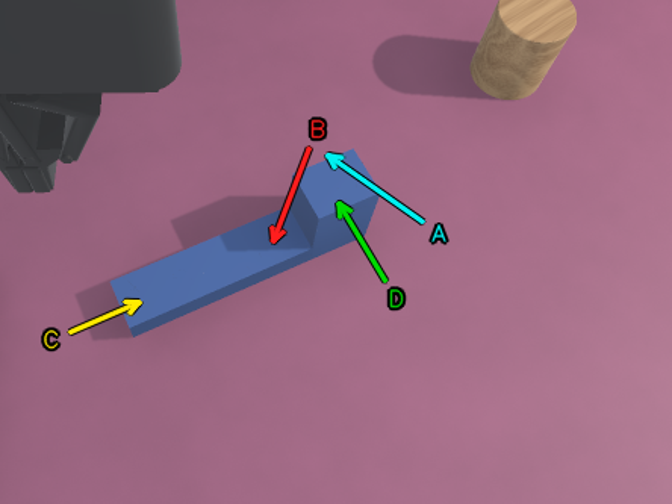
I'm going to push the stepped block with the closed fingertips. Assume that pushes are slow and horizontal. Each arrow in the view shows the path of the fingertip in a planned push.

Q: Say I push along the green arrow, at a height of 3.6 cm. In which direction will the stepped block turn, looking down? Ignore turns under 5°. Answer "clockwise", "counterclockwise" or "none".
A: counterclockwise
